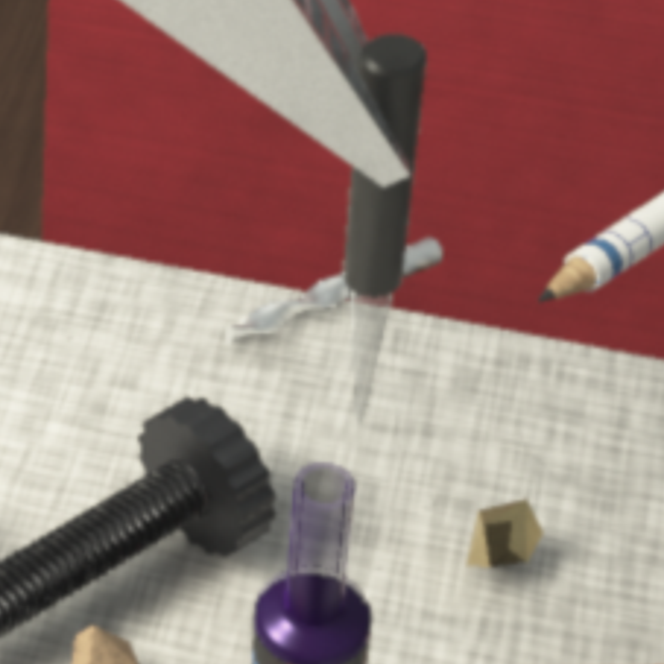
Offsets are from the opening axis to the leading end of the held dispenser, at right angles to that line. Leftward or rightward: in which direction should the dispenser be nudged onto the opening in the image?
Leftward

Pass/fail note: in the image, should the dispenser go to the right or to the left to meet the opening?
To the left
